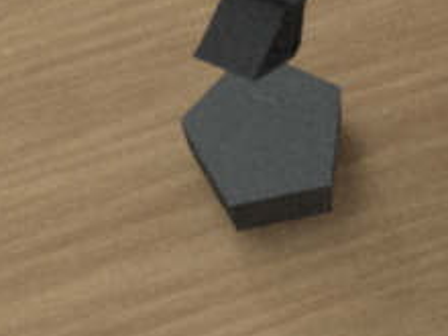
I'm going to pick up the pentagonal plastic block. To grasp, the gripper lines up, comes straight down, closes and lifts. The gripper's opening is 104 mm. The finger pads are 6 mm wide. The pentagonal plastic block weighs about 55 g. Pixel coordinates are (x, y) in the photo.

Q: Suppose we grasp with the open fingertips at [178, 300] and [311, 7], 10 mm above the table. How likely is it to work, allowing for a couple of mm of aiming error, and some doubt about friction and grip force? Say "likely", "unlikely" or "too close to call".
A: likely
